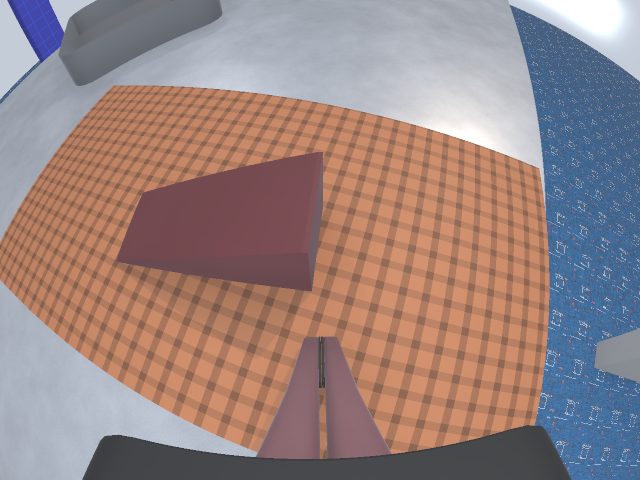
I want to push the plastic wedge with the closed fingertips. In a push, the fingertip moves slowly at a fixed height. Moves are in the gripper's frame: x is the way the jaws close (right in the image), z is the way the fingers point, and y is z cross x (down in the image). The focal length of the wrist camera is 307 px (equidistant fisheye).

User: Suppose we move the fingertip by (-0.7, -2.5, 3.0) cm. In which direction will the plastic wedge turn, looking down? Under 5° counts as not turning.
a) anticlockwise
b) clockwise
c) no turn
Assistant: a

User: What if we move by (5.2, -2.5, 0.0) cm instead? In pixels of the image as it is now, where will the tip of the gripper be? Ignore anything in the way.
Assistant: (442, 288)

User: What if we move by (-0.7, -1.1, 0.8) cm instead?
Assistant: (304, 309)

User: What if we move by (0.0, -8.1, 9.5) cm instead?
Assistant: (316, 134)
